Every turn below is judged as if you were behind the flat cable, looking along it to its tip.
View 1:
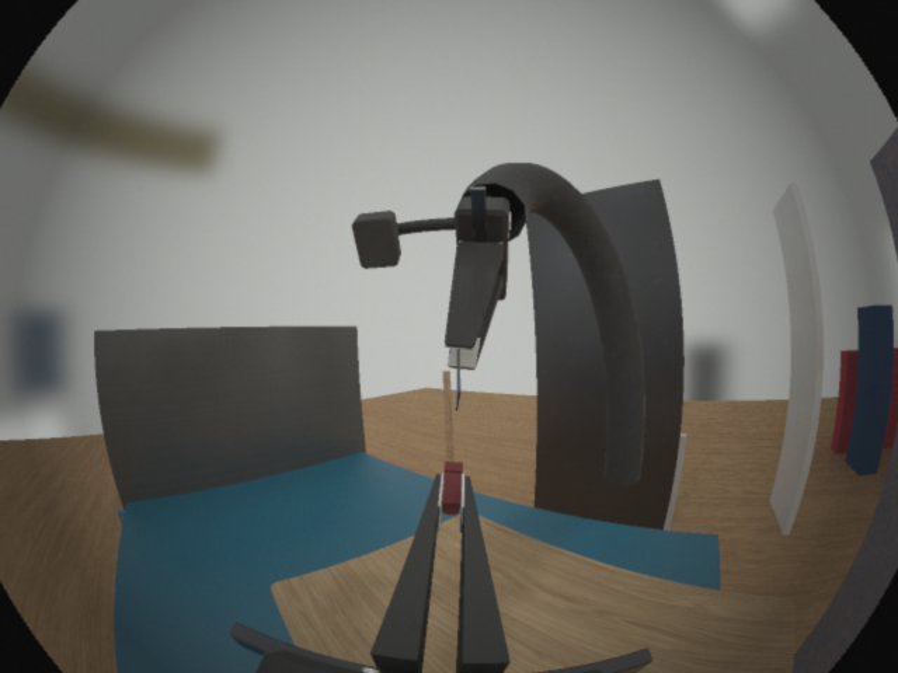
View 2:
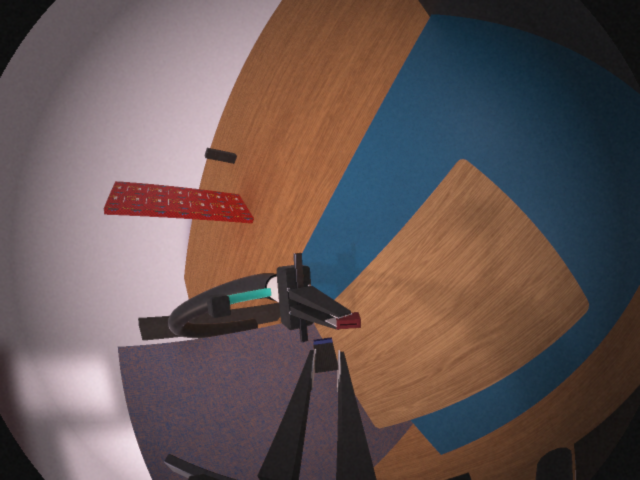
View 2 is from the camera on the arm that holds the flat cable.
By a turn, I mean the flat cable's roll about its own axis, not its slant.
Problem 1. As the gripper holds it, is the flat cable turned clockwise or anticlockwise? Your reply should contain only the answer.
anticlockwise
